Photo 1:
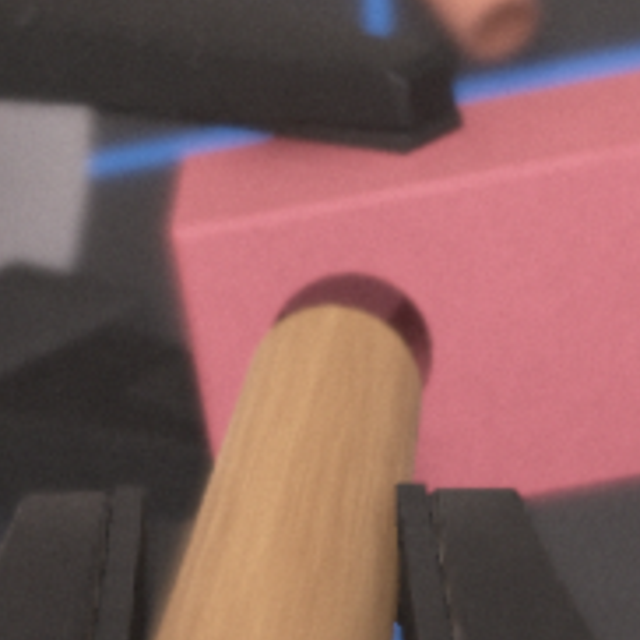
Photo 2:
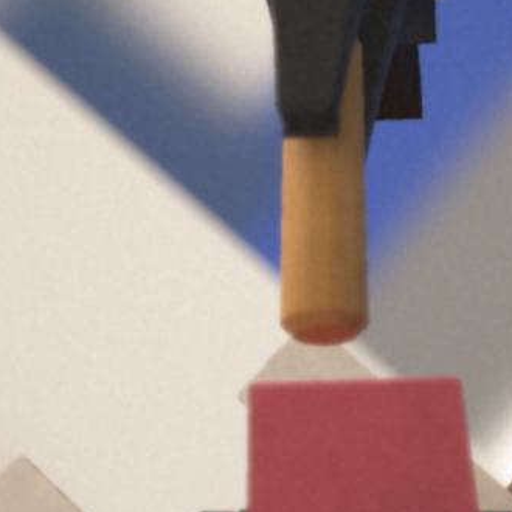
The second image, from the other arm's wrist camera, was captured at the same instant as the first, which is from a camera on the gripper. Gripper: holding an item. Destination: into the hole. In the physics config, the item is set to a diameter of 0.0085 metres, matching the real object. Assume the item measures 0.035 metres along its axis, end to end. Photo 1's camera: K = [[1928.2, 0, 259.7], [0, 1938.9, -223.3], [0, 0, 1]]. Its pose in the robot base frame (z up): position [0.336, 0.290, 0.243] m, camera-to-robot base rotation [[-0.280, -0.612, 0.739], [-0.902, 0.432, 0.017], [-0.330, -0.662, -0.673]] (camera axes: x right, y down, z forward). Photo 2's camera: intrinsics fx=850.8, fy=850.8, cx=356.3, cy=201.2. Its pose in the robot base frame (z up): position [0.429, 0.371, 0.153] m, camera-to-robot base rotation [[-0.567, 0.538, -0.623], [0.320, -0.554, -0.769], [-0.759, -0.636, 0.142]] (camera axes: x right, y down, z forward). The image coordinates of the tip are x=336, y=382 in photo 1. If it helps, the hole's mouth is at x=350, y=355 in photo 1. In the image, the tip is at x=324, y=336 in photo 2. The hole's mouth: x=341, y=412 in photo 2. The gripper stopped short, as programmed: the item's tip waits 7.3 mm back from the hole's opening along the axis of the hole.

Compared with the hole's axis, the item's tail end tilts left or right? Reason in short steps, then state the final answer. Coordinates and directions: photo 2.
Tip at x=324, y=336
20 mm back along its center line: x=323, y=153
If it were straight, that would be at x=317, y=167
The difference has a component of 7.2 px right
At about 9.36 px/mm, that's 7.2 / 9.36 = 0.8 mm
Its tail end leans asin(0.8 / 20) = 2° that way, so its tip points left
Final answer: right

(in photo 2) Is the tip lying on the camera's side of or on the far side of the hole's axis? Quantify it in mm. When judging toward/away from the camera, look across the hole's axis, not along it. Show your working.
Photo 2: tip at x=324, y=336, hole at x=341, y=412
Photo 1: tip at x=336, y=382, hole at x=350, y=355
Let g be the gap along the axis, d the offset away from photo 2's camera, and s the offset to the right in photo 2
s ≈ -1.3 mm
In photo 2 it looks 7.2 mm out along the axis: 0.94 g - 0.35 d = 7.2
In photo 1 it looks -0.8 mm across the axis (right is positive): 1.0 d - 0.01 s = -0.8
Solving: g = 7.4 mm, d = -0.8 mm
Final answer: 0.8 mm to the camera's side

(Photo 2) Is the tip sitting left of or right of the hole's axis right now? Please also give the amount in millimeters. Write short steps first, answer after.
Tip at x=324, y=336, hole at x=341, y=412
Gap along the axis ≈ 7.3 mm
Pushed straight in, it lands at x=327, y=410
Its miss has a component of 14.0 px left
Scale that way ≈ 11.05 px/mm
Offset = 14.0 / 11.05 = 1.3 mm
Final answer: 1.3 mm left

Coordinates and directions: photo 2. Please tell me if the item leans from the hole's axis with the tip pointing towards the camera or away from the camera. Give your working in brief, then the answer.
Tip at x=324, y=336
20 mm back along its center line: x=323, y=153
If it were straight, that would be at x=317, y=167
The difference has a component of 15.5 px towards the camera
At about 5.69 px/mm, that's 15.5 / 5.69 = 2.7 mm
Its tail end leans asin(2.7 / 20) = 8° that way, so its tip points away from the camera
Final answer: away

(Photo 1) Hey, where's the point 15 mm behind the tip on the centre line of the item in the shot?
x=303, y=527

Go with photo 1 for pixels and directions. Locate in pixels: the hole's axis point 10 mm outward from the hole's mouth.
x=359, y=425

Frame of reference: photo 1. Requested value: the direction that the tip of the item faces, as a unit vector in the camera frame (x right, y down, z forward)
[0.13, -0.09, 0.99]

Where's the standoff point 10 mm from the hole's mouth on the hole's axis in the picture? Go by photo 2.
x=336, y=314

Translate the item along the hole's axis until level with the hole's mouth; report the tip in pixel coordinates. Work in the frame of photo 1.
x=331, y=333

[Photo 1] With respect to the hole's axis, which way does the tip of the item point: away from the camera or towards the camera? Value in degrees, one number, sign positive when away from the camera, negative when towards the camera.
-2

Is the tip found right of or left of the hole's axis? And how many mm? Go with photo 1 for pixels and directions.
0.9 mm left

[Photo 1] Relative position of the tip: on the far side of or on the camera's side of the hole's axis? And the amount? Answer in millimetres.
1.3 mm to the camera's side

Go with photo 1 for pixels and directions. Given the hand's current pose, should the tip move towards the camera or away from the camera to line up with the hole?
away
